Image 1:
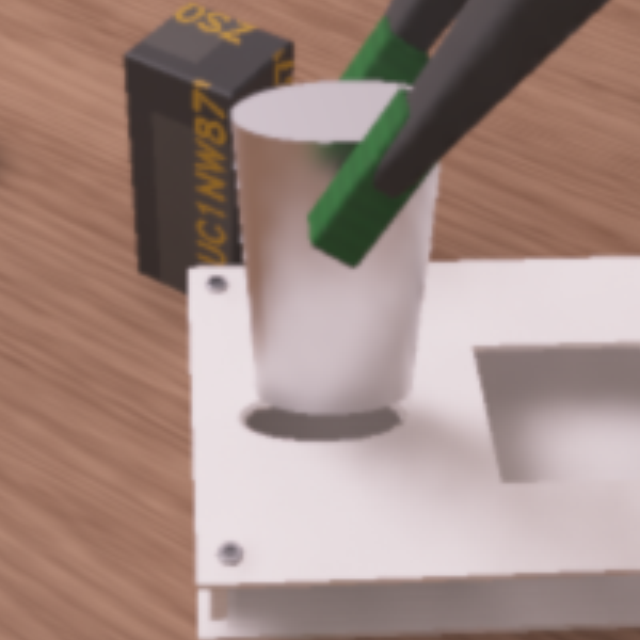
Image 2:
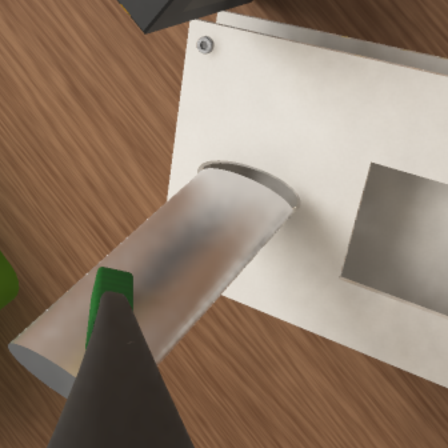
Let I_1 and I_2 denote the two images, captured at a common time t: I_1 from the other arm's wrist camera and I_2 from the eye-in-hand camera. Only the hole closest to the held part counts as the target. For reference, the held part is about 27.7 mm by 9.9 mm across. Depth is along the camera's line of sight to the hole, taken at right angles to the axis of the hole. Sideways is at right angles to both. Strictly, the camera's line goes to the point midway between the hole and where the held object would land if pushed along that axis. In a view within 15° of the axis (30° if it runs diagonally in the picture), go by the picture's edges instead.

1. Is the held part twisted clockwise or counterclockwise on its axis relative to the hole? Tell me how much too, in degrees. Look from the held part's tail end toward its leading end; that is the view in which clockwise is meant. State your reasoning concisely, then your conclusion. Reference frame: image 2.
Across its leading end, its midline runs from (201, 173) to (291, 212)
Matched to the hole, that would run from (201, 175) to (291, 210)
So it's rolled about 3° clockwise
Answer: 3° clockwise

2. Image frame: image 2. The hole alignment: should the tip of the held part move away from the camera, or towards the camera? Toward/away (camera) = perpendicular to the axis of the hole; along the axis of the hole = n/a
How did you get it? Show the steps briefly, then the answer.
Image 2: leading end at (244, 192), hole at (246, 187)
Image 1: leading end at (333, 389), hole at (322, 416)
Let g be the gap along the axis, d the offset away from image 2's camera, and s the offset downward in image 2
s ≈ 0.7 mm
In image 2 it looks 1.2 mm out along the axis: 0.52 g + 0.86 d = 1.2
In image 1 it looks 4.8 mm out along the axis: 0.67 g - 0.65 d - 0.36 s = 4.8
Solving: g = 5.6 mm, d = -2.0 mm
Answer: Away

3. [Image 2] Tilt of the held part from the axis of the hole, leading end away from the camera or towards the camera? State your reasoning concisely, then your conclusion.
If it were straight, the held part would be seen about 32° from end-on
It's seen about 45° from end-on
Its tail end leans 45 - 32 = 13° away from the camera, so its leading end points towards the camera
Answer: Towards

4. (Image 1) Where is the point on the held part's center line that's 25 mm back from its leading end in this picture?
(335, 313)

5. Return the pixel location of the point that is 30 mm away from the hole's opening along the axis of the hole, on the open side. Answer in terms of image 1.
(332, 292)

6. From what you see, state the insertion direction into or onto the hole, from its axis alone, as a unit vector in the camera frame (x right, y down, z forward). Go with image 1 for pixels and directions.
[-0.01, 0.65, 0.76]

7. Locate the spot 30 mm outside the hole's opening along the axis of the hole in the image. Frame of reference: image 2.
(194, 228)

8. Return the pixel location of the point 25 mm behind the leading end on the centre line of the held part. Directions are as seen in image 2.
(191, 245)

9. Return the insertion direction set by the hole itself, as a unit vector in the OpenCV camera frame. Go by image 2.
[0.54, -0.36, 0.76]

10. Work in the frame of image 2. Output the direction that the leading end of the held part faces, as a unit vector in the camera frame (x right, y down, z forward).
[0.60, -0.53, 0.59]

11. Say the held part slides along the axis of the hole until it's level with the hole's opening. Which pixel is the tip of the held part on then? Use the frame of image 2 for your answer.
(253, 185)

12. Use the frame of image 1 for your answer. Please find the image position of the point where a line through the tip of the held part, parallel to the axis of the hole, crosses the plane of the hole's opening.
(332, 411)
